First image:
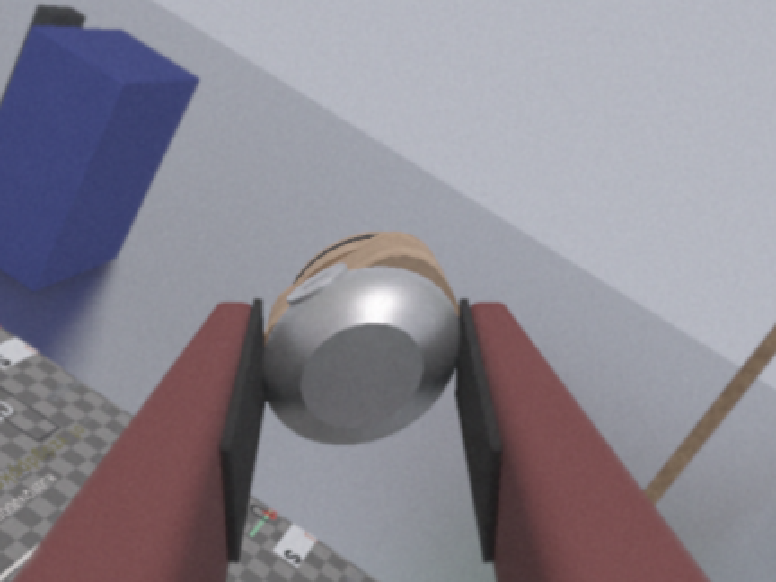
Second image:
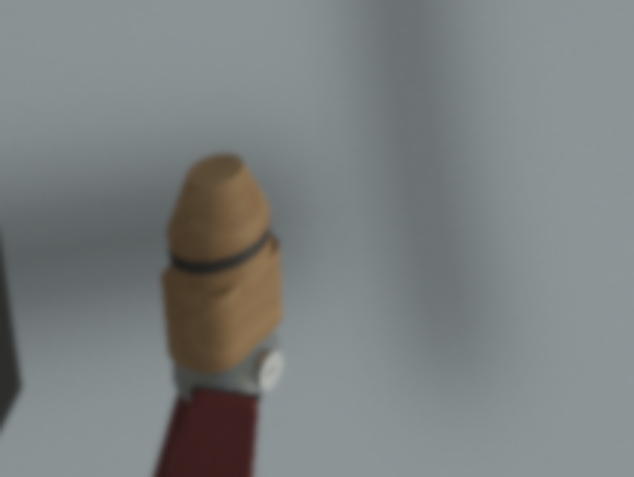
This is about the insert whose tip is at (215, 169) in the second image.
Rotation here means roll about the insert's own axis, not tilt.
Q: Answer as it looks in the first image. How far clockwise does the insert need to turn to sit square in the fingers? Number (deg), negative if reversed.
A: 31
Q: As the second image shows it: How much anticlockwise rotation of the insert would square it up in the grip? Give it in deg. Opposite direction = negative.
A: 31
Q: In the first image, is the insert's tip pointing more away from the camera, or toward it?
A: Away
